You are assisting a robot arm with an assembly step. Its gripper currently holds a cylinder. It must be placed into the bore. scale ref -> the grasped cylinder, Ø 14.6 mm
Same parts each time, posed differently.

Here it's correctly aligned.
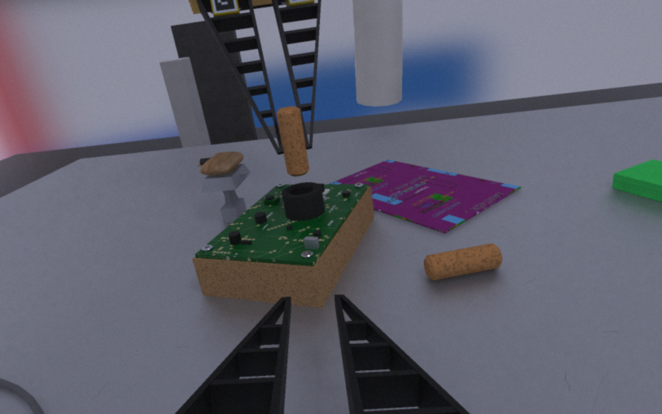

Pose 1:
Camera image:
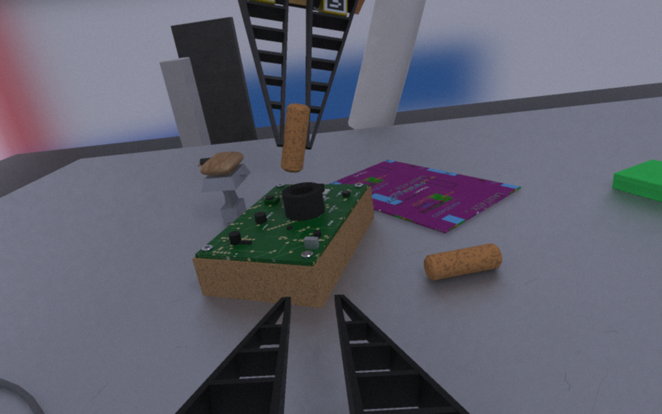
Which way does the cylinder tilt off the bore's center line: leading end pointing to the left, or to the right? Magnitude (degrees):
left, 16°

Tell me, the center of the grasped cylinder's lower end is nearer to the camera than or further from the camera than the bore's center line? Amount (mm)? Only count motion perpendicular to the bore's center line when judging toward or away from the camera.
further, 4.8 mm
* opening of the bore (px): (301, 189)
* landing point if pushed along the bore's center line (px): (294, 187)
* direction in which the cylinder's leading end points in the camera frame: [-0.14, 0.93, 0.34]
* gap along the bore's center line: 12.5 mm

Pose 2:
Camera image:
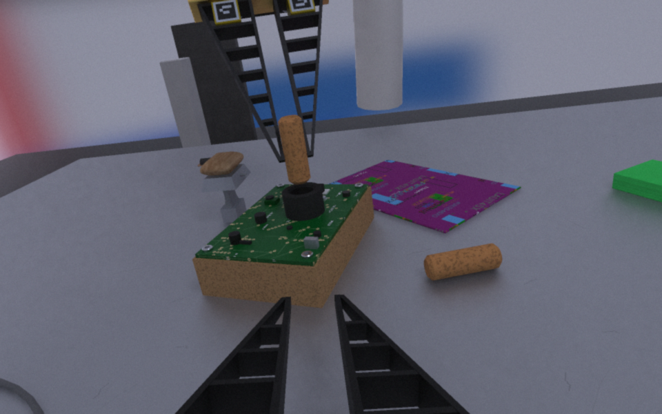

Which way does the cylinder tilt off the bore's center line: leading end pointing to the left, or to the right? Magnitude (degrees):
0°

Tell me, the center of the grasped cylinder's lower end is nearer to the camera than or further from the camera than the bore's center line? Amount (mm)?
nearer, 0.2 mm
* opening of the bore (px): (301, 189)
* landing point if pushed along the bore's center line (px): (301, 189)
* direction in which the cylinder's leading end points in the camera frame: [0.13, 0.91, 0.39]
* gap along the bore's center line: 5.6 mm

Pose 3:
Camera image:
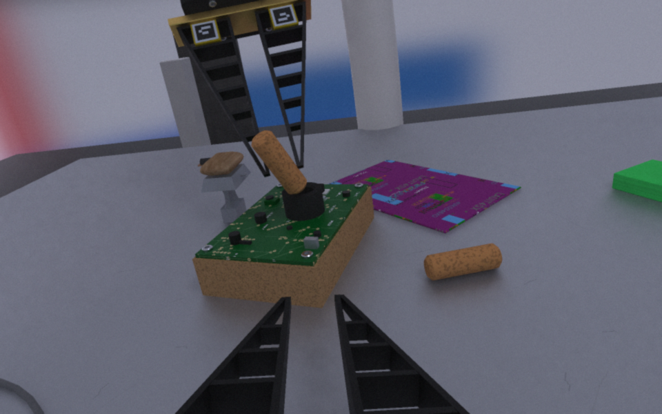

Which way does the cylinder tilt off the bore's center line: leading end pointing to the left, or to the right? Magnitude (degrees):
right, 24°

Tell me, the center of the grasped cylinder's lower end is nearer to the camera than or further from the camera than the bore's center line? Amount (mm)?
nearer, 10.6 mm
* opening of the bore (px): (301, 189)
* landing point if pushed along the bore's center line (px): (300, 195)
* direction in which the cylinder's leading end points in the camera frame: [0.50, 0.69, 0.53]
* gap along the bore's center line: 4.8 mm

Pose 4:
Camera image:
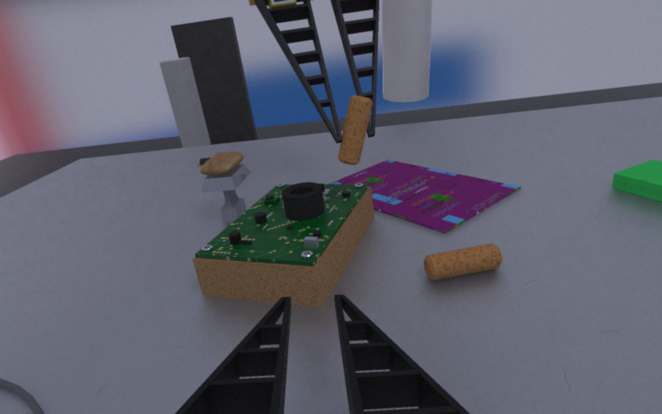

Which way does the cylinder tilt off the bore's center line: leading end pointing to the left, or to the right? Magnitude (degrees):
left, 19°

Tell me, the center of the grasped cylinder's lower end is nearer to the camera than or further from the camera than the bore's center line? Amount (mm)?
further, 2.9 mm
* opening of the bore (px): (301, 189)
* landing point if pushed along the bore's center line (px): (350, 180)
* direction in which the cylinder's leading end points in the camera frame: [-0.19, 0.93, 0.31]
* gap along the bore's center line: 12.6 mm

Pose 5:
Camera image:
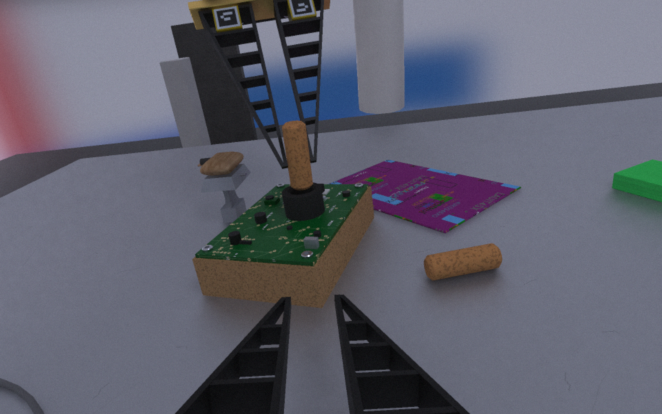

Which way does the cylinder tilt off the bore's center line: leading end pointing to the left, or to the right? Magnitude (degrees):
left, 2°

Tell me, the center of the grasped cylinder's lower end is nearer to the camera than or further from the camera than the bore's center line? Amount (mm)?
nearer, 2.7 mm
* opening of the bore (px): (301, 189)
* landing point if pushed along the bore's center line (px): (302, 190)
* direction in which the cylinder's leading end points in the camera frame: [0.10, 0.91, 0.41]
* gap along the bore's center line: 2.4 mm

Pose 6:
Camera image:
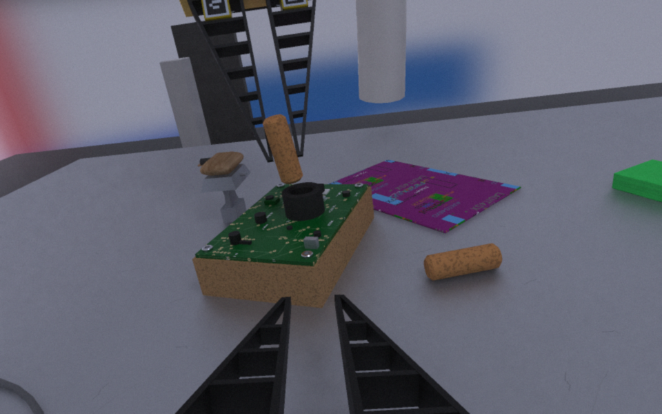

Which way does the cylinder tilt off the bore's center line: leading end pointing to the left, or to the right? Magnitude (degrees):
right, 7°

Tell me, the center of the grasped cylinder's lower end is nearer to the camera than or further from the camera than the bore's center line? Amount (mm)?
nearer, 2.9 mm
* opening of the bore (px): (301, 189)
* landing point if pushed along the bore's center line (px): (294, 191)
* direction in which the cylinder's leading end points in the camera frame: [0.25, 0.88, 0.40]
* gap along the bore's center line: 7.8 mm

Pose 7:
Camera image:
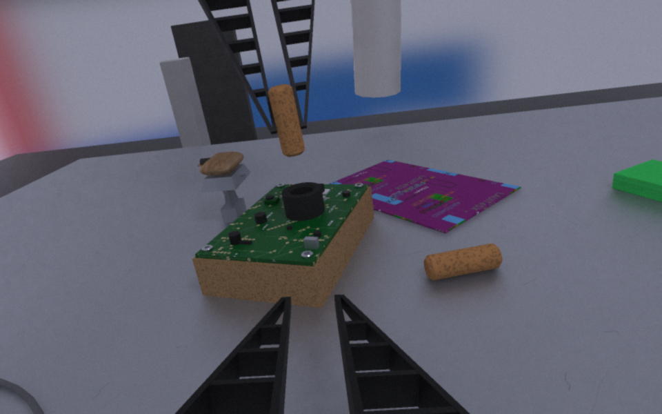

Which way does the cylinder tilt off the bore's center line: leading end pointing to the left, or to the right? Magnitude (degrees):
right, 3°

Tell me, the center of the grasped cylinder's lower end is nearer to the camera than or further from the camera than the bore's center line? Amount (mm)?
nearer, 1.7 mm
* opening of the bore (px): (301, 189)
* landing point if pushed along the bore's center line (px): (300, 190)
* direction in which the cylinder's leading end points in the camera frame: [0.18, 0.90, 0.39]
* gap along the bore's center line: 24.8 mm
